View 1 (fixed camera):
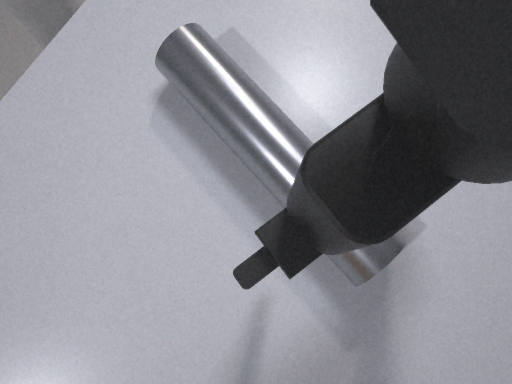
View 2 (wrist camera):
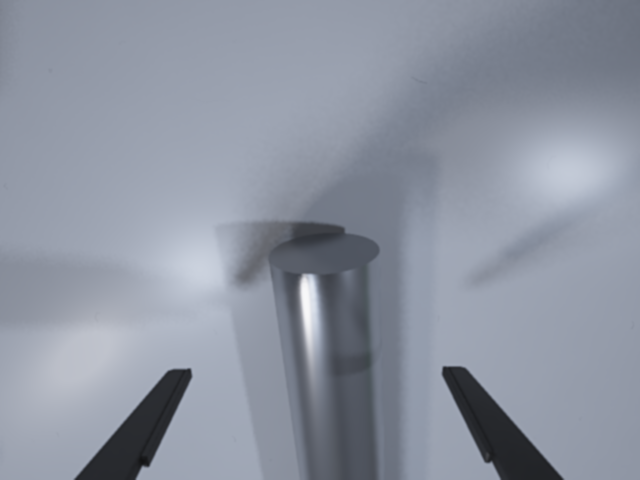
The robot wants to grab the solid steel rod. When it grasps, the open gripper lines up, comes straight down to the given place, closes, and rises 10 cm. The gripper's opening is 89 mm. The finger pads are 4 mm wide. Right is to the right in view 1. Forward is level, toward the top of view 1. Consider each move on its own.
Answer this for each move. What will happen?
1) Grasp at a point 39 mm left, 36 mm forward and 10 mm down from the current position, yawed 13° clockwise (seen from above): It slips out of the fingers as they lift.
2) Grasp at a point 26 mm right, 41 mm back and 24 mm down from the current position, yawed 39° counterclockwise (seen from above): A finger catches its edge, and pushes it aside.
